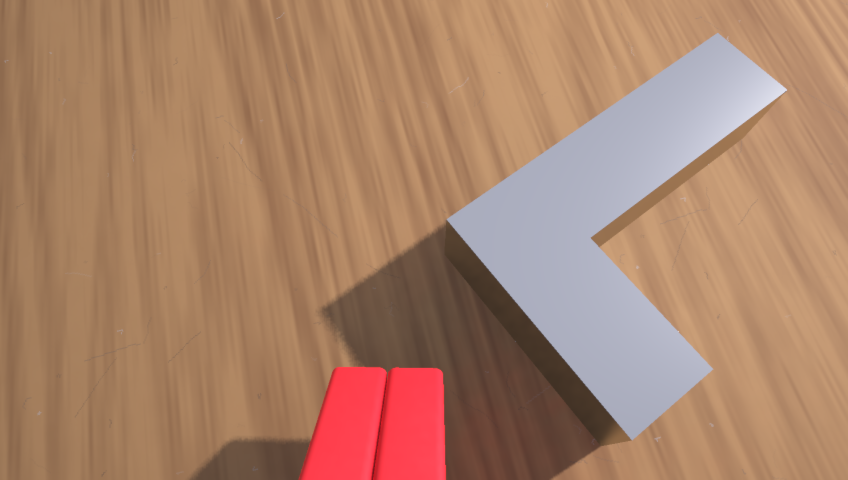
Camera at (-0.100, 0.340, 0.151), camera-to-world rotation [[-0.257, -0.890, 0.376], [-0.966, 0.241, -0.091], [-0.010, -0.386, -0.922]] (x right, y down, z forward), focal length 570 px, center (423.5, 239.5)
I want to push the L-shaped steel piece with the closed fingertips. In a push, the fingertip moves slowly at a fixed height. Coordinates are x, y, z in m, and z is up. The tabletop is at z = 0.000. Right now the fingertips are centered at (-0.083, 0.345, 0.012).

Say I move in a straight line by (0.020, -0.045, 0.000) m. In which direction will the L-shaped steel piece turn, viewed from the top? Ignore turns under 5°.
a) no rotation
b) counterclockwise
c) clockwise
a
